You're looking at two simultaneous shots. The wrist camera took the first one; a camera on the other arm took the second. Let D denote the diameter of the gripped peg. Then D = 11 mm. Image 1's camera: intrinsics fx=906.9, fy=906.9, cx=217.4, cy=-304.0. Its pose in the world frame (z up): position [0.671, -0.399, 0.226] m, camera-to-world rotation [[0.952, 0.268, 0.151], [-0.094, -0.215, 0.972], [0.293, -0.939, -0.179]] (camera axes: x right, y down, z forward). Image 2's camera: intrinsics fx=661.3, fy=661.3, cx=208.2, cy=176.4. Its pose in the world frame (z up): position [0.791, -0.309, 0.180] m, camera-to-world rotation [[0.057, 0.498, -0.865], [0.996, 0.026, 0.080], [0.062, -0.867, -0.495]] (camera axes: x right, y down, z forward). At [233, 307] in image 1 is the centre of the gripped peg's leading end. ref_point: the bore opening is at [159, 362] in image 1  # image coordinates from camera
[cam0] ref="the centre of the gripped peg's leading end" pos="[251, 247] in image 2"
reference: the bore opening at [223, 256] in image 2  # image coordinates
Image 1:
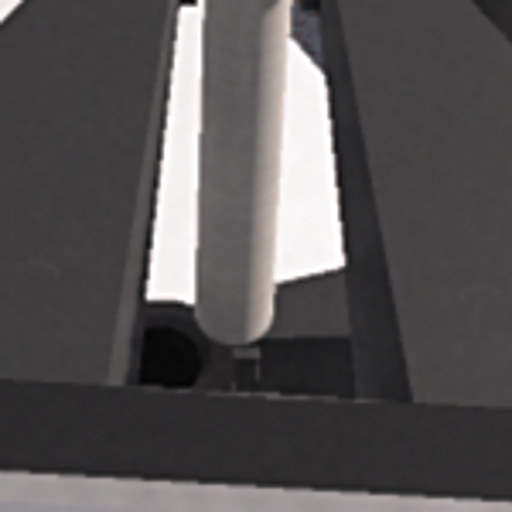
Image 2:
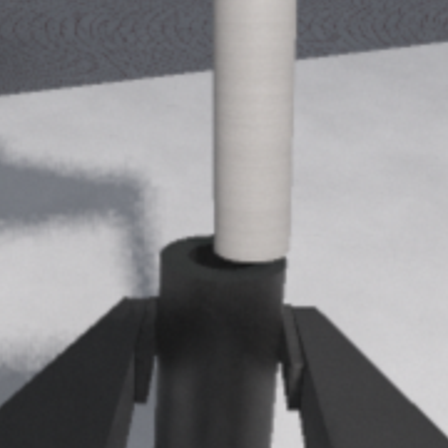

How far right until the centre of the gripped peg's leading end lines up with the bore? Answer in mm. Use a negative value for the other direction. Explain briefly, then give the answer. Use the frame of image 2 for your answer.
Leading end at [251, 247], bore at [223, 256]
Gap along the axis ≈ 5.4 mm
Pushed straight in, it lands at [249, 282]
Its miss has a component of 27.6 px right
Scale that way ≈ 6.52 px/mm
Offset = 27.6 / 6.52 = 4.2 mm
=> -4.2
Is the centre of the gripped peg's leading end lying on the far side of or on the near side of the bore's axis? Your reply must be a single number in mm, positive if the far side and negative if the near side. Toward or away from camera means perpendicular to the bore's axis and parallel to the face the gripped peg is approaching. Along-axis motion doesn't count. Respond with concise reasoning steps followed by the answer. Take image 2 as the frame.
Image 2: leading end at [251, 247], bore at [223, 256]
Image 1: leading end at [233, 307], bore at [159, 362]
Let g be the gap along the axis, d the offset away from image 2's camera, and s the offset to the right in image 2
s ≈ 4.2 mm
In image 2 it looks 1.5 mm out along the axis: 0.93 g + 0.36 d - 0.01 s = 1.5
In image 1 it looks 10.0 mm across the axis (right is positive): -1.0 d + 0.08 s = 10.0
Solving: g = 5.4 mm, d = -9.7 mm
=> -9.7
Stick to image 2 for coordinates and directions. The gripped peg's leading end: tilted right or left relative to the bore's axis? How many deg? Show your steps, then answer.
Leading end at [251, 247]
30 mm back along its center line: [253, 34]
If it were straight, that would be at [266, 35]
The difference has a component of 12.4 px left
At about 7.54 px/mm, that's 12.4 / 7.54 = 1.6 mm
Its tail end leans asin(1.6 / 30) = 3° that way, so its leading end points right
=> 3° right
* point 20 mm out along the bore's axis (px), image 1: [163, 237]
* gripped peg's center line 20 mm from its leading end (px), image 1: [238, 188]
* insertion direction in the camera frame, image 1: [-0.03, 0.98, 0.21]
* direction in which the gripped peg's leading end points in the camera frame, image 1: [-0.03, 0.96, 0.26]
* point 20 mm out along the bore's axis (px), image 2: [230, 133]
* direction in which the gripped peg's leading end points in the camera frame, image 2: [0.01, 0.97, 0.25]
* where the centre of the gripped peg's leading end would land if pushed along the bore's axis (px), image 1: [231, 339]
